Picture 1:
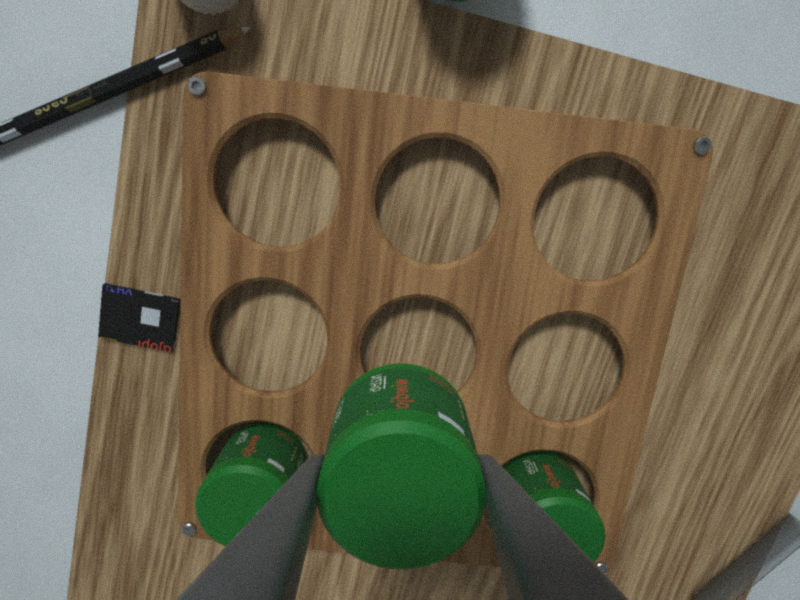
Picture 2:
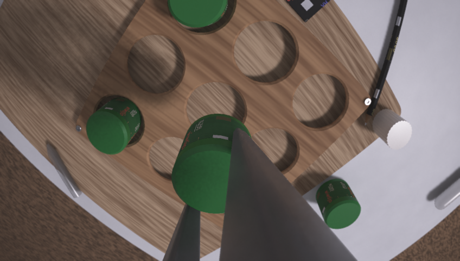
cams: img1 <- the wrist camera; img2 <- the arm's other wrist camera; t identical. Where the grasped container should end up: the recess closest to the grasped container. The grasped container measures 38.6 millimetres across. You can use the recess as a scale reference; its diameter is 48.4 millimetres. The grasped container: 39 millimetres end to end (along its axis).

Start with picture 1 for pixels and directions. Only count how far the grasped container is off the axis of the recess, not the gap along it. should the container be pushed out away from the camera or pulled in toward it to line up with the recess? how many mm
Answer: pushed out away from the camera, 3 mm
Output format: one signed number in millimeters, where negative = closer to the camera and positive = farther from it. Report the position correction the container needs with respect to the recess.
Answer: 3
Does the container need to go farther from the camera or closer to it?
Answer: Farther from the camera, by 3 mm.
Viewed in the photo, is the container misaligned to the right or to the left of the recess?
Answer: Left
